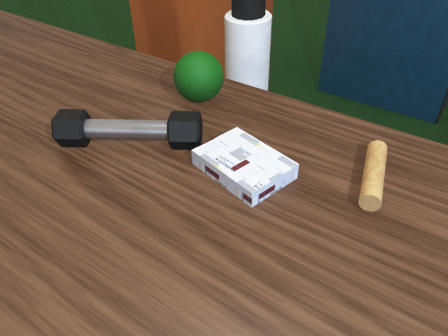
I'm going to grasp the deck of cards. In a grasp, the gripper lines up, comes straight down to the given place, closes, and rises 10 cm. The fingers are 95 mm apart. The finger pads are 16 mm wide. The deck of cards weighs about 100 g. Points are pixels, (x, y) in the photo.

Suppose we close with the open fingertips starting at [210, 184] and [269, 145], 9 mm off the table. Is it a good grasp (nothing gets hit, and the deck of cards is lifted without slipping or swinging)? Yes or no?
Yes
